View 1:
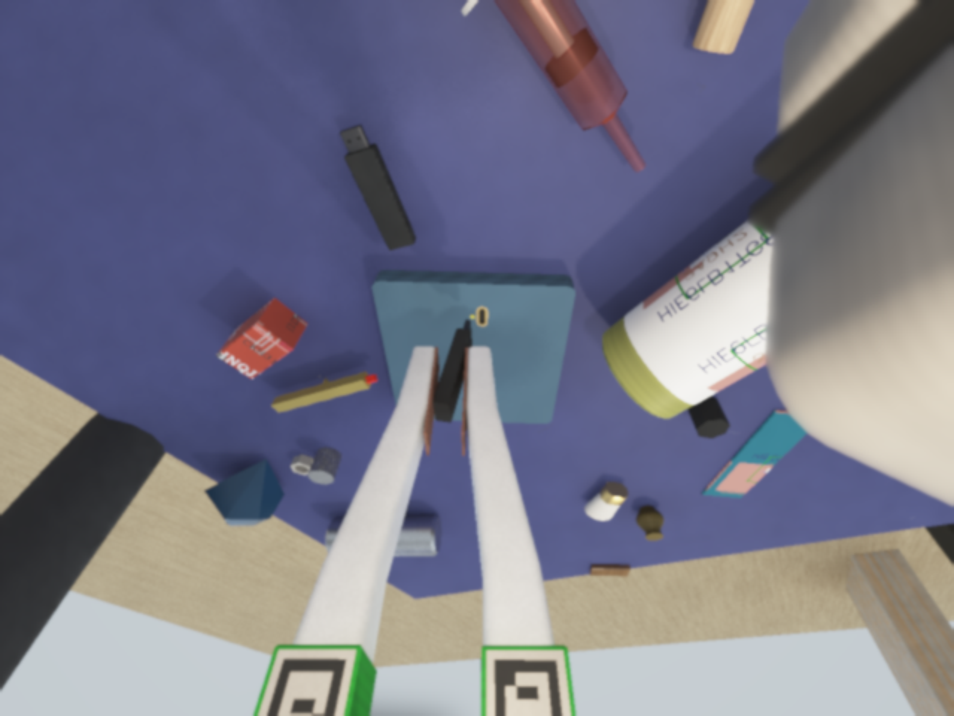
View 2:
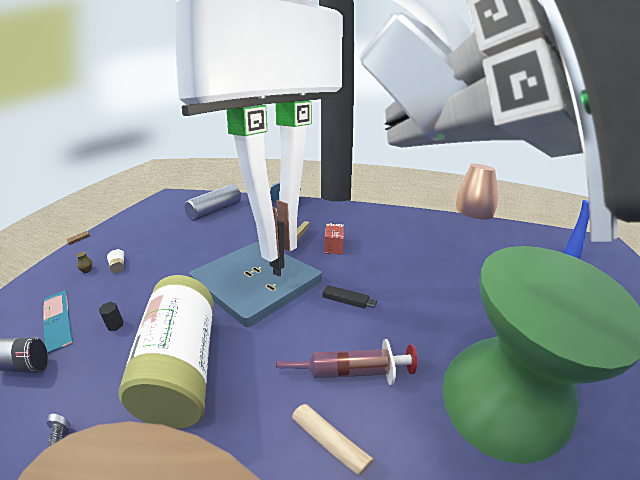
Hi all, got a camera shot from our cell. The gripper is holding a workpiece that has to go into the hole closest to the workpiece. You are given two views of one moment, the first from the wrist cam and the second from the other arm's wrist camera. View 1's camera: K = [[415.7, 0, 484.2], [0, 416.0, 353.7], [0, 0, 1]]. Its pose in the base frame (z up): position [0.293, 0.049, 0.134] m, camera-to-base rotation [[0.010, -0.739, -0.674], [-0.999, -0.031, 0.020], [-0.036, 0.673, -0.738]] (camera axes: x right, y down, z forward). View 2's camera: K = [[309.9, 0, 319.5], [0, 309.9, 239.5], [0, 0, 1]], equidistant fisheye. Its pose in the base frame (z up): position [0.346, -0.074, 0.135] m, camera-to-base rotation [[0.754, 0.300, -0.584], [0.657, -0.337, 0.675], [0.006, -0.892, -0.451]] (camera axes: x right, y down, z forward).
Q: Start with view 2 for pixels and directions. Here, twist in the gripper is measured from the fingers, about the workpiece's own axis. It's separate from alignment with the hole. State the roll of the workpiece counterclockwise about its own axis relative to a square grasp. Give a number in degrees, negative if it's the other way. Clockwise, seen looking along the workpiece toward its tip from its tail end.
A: +2
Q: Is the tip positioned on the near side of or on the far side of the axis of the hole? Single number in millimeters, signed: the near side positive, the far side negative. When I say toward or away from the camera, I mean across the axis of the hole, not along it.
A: -1
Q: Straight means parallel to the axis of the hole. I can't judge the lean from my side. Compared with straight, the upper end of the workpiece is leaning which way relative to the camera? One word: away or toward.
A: away
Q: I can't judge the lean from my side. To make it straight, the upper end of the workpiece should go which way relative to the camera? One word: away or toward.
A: toward
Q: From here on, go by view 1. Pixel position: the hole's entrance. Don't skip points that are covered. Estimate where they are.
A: (482, 316)
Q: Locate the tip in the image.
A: (468, 326)
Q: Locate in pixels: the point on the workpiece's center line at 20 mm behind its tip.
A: (457, 362)
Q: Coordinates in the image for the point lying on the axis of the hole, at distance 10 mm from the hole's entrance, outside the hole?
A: (481, 331)
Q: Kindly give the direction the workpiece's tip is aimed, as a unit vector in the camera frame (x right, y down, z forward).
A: [0.19, -0.73, 0.66]
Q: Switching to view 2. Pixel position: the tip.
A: (277, 275)
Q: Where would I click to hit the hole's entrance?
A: (270, 287)
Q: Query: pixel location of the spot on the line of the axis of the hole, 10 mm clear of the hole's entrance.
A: (269, 277)
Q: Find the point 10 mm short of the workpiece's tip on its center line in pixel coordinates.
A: (276, 263)
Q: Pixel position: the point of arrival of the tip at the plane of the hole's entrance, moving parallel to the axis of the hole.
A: (277, 286)
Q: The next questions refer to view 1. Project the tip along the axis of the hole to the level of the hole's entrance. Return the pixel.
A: (470, 310)
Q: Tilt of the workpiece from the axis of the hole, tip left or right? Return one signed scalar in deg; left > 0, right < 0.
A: -8
